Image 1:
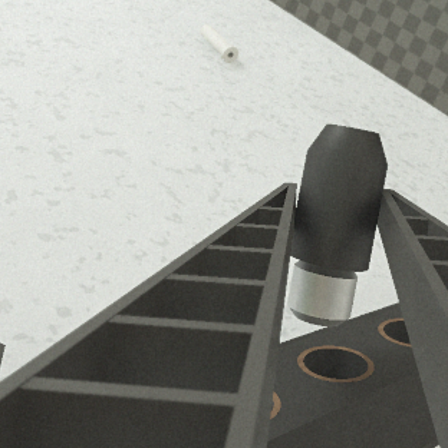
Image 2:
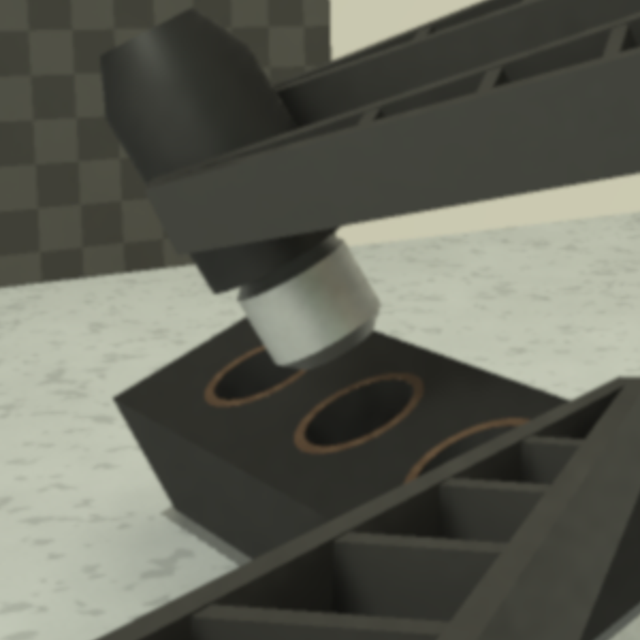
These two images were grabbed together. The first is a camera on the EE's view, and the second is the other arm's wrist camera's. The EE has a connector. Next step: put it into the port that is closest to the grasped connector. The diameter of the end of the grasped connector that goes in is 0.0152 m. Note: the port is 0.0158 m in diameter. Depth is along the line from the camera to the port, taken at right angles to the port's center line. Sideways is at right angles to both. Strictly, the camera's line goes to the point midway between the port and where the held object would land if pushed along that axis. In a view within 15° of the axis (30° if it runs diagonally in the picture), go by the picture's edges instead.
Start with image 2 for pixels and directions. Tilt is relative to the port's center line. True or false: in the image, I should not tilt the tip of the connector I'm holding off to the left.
False

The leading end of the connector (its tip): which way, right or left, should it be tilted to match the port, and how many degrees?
Left, 5°

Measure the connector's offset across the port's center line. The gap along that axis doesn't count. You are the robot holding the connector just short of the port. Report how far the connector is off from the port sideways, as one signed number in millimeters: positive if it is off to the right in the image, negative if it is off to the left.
+1.2 mm

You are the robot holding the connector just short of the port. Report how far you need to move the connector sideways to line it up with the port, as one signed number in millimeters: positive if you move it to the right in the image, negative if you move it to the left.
-1.2 mm

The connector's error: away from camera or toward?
Toward the camera.

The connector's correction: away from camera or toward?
Away from the camera.

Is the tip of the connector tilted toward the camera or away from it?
toward

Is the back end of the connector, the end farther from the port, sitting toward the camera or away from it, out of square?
Away from it
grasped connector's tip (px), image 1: x=316, y=319
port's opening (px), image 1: x=335, y=363
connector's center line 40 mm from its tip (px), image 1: x=348, y=152
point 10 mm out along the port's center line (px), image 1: x=338, y=324
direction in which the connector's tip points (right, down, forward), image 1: [-0.19, 0.98, -0.01]
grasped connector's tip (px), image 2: x=337, y=347
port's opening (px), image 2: x=359, y=412
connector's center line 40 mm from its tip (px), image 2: x=171, y=72
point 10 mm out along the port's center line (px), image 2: x=328, y=350
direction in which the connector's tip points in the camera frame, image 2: [0.45, 0.86, 0.26]
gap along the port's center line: 12.5 mm
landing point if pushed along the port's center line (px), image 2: x=376, y=426
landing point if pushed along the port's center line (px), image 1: x=313, y=369

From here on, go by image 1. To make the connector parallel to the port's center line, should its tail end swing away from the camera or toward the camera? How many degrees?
toward, 9°

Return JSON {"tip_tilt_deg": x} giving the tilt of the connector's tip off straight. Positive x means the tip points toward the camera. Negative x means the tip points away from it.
{"tip_tilt_deg": 9}
